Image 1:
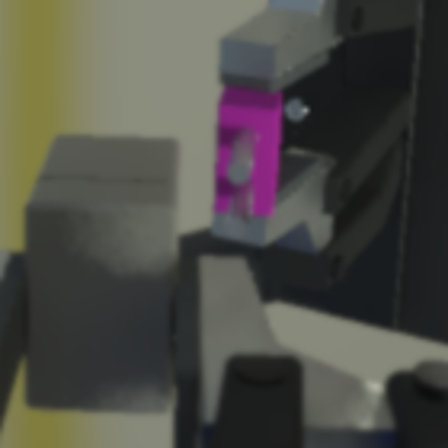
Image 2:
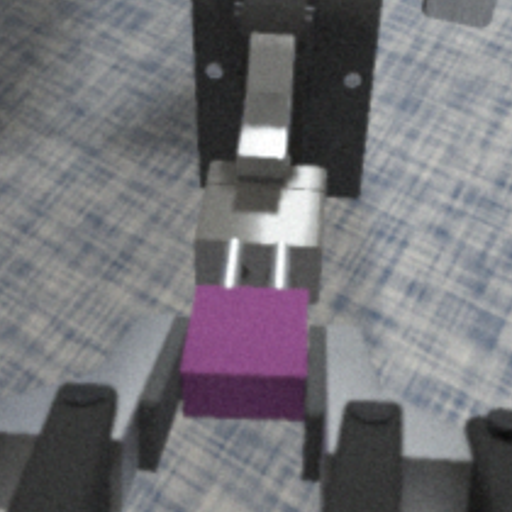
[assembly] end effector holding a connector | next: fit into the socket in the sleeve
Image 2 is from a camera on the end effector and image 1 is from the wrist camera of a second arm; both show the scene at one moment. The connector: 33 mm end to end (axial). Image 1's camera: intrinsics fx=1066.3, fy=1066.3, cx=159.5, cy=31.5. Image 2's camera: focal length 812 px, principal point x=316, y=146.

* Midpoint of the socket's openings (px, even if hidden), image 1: x=115, y=225
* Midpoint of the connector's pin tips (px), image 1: x=237, y=201
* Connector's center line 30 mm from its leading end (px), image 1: x=251, y=129
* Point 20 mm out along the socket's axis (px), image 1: x=124, y=172
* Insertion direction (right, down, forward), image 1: [-0.03, 0.21, -0.98]
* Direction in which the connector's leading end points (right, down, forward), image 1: [-0.15, 0.24, -0.96]
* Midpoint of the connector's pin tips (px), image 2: x=257, y=247
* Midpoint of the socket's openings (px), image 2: x=257, y=274
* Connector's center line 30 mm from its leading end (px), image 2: x=244, y=382
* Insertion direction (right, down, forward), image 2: [0.04, -0.62, 0.78]
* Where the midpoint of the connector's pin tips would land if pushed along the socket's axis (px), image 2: x=262, y=213
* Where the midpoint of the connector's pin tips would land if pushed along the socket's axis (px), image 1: x=240, y=225

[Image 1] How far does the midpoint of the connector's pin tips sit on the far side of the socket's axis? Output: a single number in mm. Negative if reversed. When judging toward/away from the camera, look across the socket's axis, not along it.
-1

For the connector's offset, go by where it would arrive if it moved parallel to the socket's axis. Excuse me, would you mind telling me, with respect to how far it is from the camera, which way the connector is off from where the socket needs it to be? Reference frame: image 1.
Too near the camera

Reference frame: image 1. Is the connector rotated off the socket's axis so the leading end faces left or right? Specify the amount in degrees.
Left, 6.8 deg

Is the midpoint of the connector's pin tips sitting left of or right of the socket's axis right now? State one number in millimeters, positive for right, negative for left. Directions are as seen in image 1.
+16

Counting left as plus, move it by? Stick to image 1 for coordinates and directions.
16 mm

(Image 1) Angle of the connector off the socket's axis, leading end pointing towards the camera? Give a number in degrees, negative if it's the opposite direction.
-1.8

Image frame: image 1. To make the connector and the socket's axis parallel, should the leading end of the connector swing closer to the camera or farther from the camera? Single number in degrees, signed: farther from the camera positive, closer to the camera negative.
-1.8
